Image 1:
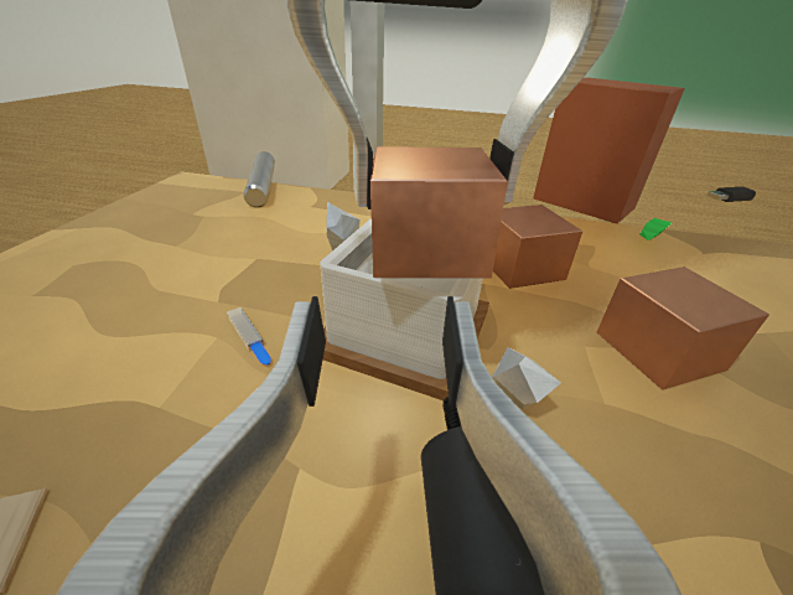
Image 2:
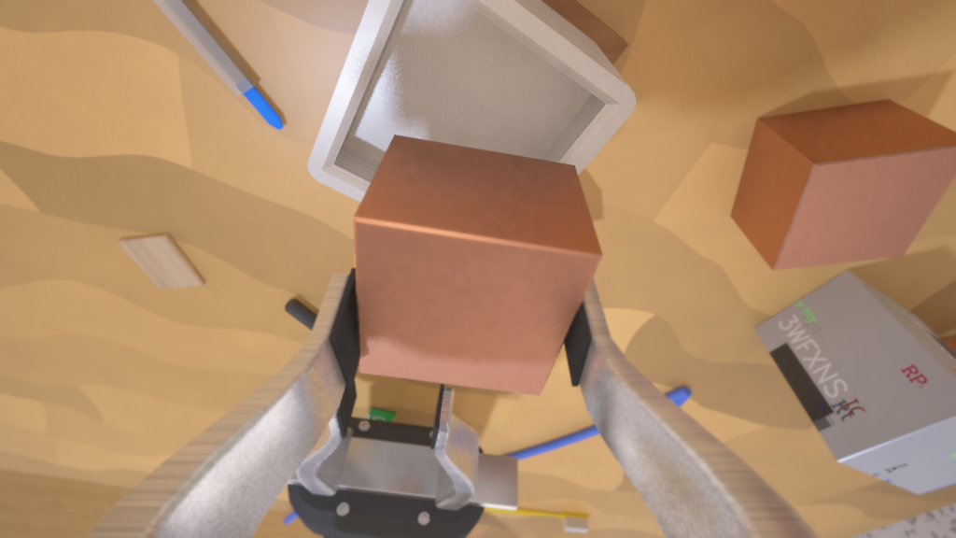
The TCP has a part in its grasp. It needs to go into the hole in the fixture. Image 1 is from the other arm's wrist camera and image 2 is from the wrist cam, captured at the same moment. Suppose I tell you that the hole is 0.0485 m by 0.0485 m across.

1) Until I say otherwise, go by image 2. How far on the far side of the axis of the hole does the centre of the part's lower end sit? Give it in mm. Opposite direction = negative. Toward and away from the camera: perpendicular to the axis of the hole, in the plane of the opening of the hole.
18.4

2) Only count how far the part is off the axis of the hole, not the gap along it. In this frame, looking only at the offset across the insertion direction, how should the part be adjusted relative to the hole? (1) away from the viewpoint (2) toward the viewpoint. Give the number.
2

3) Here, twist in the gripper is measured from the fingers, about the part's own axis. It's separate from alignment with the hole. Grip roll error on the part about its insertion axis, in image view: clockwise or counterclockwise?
clockwise

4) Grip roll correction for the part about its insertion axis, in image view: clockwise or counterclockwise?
counterclockwise

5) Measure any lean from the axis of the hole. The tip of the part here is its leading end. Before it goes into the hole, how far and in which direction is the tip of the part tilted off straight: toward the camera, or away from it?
1.6° away from the camera

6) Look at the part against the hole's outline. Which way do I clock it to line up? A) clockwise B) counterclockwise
A

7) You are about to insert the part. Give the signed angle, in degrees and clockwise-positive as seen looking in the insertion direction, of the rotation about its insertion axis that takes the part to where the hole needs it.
+22.6°

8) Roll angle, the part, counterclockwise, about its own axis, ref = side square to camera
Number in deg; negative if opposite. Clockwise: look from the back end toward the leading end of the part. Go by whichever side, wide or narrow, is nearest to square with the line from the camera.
-4.4
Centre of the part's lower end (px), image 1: (428, 251)
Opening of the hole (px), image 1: (411, 249)
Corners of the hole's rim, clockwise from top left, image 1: (335, 262), (383, 218), (477, 238), (449, 290)
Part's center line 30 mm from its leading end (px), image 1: (432, 173)
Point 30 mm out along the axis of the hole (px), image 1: (415, 181)
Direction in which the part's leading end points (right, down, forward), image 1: [-0.01, 0.83, 0.56]
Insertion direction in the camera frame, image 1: [-0.04, 0.81, 0.58]
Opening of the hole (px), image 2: (462, 139)
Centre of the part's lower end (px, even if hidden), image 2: (472, 224)
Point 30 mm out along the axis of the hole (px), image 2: (455, 207)
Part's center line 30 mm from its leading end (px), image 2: (464, 308)
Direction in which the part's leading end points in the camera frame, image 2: [0.04, -0.64, 0.77]
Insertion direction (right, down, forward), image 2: [0.01, -0.66, 0.75]
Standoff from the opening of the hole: 8.8 mm
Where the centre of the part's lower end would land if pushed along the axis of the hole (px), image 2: (473, 205)
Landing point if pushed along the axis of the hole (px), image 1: (426, 271)

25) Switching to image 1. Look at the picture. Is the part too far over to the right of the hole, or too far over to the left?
right
